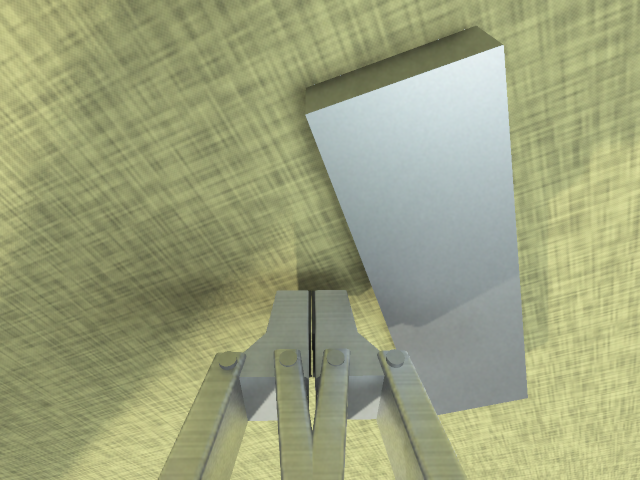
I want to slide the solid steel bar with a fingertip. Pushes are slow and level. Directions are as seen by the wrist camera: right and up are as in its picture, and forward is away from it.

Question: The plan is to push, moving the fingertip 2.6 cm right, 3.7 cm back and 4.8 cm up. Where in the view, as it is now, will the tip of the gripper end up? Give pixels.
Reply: (423, 135)

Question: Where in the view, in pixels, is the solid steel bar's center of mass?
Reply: (441, 277)

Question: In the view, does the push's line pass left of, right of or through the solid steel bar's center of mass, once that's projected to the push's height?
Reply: Left of it

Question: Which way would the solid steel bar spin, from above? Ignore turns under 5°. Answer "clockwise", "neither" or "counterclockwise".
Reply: clockwise
